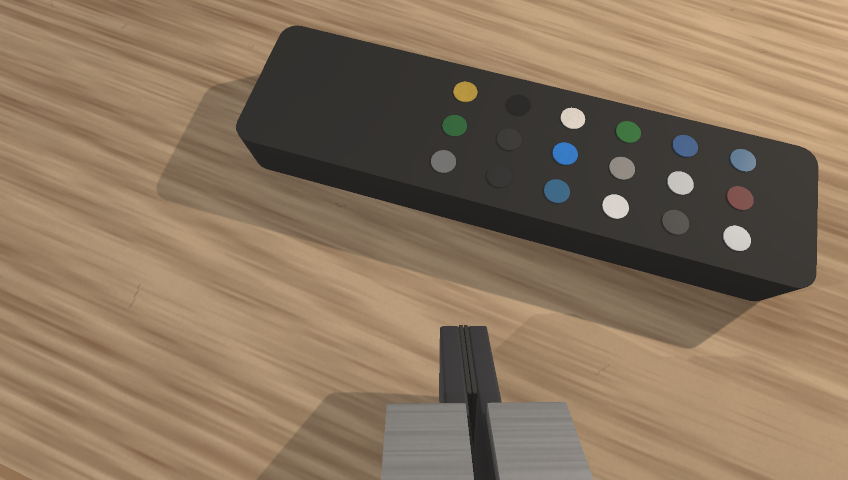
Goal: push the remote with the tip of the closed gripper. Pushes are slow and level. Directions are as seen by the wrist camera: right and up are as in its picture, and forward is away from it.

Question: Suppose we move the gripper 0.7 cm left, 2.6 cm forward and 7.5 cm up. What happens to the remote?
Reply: It slides, and turns clockwise by about 25° (seen from above).

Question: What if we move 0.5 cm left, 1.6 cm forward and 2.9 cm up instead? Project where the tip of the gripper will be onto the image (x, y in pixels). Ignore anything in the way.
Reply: (441, 247)

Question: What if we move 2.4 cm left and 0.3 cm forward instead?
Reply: (368, 357)
